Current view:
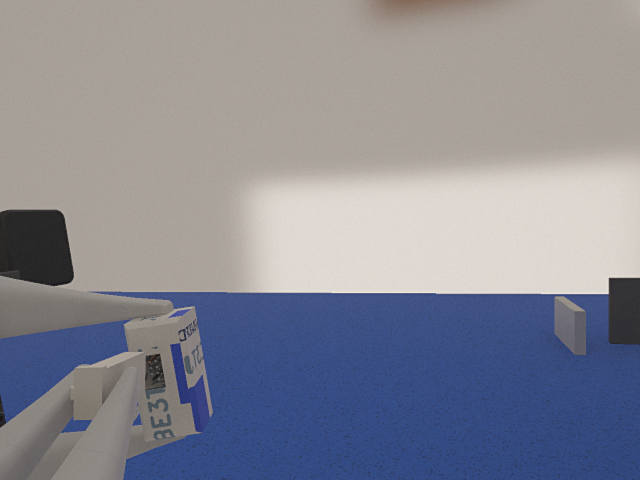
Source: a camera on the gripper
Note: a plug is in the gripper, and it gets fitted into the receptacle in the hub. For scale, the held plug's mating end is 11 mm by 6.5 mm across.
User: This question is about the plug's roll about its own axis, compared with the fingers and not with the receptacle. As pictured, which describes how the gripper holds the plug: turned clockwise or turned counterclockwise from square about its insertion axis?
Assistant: It's held turned counterclockwise from square.

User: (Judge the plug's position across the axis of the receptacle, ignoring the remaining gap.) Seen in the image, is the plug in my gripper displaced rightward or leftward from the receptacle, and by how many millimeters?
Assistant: Leftward, 2.3 mm

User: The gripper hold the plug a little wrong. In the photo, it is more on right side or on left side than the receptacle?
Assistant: Left side

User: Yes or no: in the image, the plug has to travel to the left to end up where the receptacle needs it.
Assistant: No

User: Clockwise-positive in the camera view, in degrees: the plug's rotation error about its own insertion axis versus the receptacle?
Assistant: 7°

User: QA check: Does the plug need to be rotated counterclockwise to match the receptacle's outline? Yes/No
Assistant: Yes

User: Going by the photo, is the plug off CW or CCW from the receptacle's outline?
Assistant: It's off 7° CW.

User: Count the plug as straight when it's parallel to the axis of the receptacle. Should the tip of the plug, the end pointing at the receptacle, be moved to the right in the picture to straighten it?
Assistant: No

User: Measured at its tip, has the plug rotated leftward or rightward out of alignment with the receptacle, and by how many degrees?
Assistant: Rightward, 2°

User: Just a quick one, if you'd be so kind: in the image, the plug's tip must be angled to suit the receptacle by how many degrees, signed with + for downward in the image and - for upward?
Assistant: -8°

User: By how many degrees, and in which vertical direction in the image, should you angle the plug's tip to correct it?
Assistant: 8° up

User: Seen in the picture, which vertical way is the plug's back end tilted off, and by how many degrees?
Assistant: Up, 8°

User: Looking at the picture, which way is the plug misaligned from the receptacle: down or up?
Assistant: Up

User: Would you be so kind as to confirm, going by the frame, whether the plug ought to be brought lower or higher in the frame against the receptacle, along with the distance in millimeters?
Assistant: Lower, 3.6 mm
